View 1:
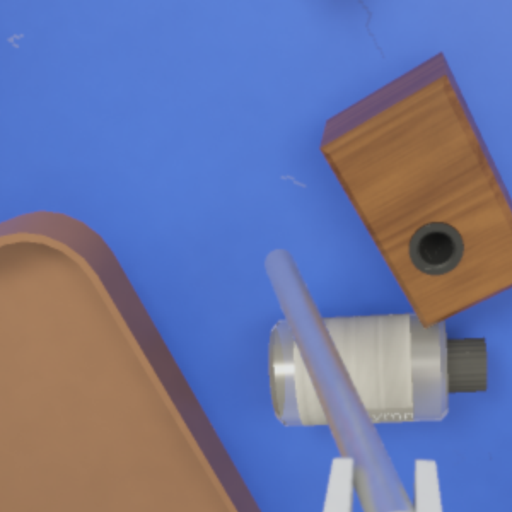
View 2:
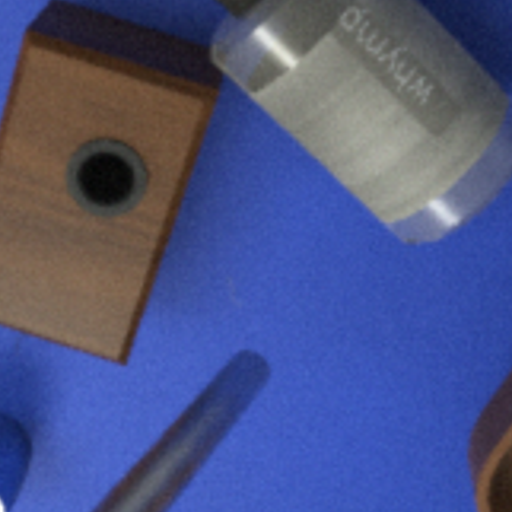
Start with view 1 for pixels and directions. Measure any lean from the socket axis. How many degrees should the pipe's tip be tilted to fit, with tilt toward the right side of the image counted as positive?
17°
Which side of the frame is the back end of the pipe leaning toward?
Right
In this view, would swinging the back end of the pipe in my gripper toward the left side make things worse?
No
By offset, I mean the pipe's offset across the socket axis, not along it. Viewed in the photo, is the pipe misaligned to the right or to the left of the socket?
Left
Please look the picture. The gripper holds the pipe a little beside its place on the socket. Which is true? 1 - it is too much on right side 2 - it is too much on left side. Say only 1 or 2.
2
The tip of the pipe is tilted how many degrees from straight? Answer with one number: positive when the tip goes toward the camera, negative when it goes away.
-2°
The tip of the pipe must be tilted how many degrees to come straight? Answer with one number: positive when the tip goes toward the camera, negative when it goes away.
+2°
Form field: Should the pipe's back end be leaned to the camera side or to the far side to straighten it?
The back end should be leaned 2° to the far side.
